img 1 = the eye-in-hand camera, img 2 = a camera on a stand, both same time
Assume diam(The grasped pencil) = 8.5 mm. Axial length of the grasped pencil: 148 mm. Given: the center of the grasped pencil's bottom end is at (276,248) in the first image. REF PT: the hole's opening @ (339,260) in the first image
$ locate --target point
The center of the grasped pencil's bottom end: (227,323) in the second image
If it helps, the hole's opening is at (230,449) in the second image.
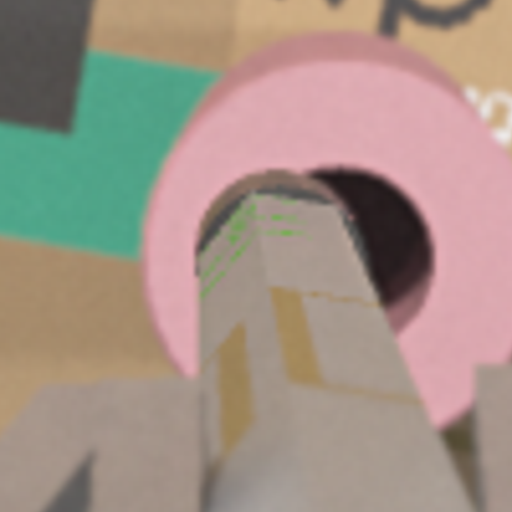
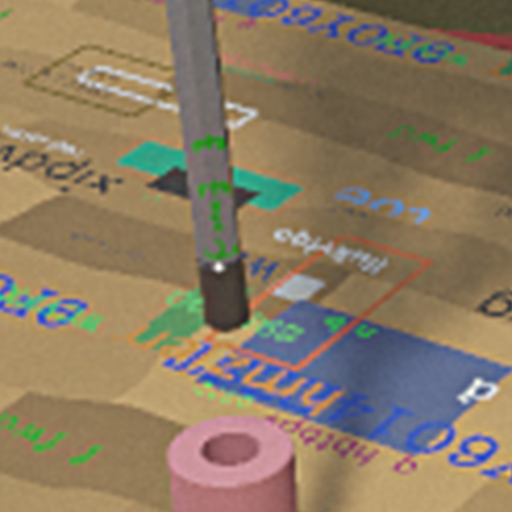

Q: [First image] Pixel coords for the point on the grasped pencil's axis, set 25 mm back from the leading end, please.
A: (285,290)
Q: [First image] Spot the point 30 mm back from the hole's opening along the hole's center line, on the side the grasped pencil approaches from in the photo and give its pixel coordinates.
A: (342,307)
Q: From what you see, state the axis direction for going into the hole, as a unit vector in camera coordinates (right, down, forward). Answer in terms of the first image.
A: [0.01, -0.09, 1.00]
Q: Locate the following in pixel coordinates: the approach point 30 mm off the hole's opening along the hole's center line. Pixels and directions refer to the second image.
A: (218,315)
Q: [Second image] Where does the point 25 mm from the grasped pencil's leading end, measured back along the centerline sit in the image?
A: (213,204)
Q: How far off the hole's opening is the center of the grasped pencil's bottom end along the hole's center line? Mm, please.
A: 31.0 mm
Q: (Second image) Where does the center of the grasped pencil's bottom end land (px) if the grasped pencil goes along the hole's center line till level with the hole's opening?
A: (240,461)
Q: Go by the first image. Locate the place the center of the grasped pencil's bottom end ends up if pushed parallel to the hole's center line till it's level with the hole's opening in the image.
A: (281,207)
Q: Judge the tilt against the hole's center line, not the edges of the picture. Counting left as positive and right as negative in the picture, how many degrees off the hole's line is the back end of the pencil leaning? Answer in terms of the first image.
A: -2°
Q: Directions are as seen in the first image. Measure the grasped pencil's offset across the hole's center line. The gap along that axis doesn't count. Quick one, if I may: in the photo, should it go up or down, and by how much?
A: Down, 3.2 mm
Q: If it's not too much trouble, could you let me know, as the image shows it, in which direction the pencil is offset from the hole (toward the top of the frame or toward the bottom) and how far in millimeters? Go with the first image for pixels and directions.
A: Toward the top of the frame, 3.2 mm
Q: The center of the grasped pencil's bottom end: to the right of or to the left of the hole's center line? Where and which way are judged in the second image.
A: Right
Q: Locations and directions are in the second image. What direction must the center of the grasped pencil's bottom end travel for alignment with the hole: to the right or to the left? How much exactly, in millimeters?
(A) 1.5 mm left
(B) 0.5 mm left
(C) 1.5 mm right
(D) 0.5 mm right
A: A
